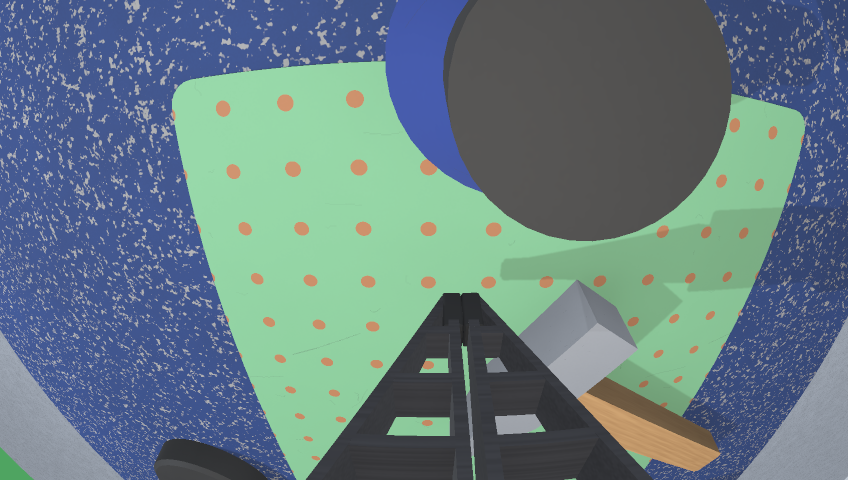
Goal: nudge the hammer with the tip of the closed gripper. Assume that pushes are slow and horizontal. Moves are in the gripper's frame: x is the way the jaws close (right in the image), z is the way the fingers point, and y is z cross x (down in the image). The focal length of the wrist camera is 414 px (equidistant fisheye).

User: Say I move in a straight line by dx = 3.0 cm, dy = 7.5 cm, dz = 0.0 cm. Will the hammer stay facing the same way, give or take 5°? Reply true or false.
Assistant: false

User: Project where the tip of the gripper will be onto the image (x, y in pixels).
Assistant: (516, 428)

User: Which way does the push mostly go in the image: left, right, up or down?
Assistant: down

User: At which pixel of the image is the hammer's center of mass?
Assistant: (551, 383)

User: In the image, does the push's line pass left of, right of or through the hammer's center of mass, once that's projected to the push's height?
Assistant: Left of it
